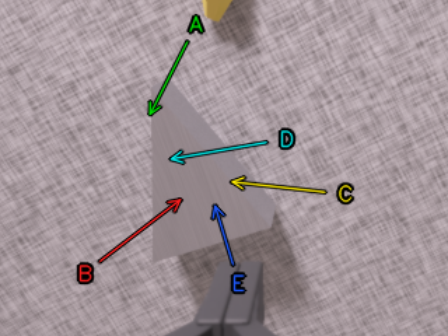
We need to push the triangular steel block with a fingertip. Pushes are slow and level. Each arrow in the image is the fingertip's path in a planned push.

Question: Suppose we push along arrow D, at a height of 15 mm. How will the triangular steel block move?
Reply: It slides, and turns counterclockwise by about 40° (seen from above).
